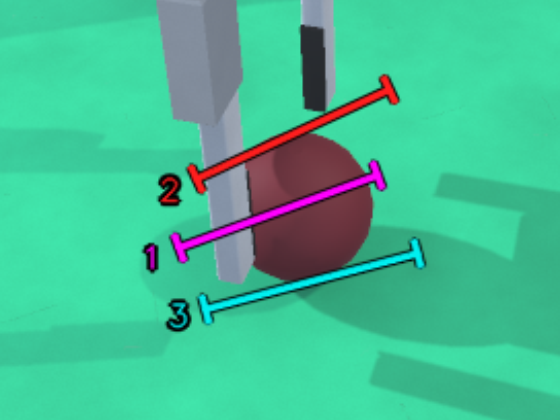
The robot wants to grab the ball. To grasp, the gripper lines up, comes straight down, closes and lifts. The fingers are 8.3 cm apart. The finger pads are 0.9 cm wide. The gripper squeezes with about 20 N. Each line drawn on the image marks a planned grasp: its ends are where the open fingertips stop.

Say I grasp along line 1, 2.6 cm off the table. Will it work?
Yes
